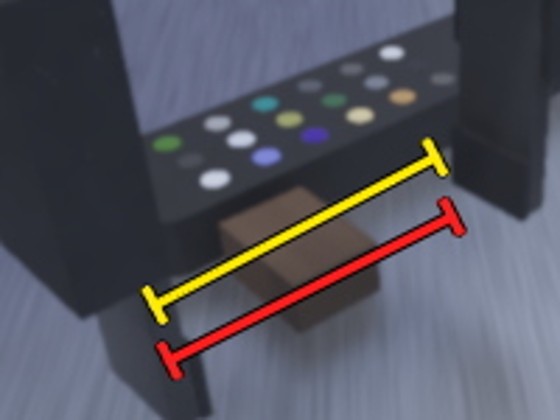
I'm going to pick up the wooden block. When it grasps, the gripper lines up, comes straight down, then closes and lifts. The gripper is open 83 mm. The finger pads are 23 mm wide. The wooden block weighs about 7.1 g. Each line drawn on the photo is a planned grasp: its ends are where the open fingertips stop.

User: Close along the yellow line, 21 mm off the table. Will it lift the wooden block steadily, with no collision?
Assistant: No.
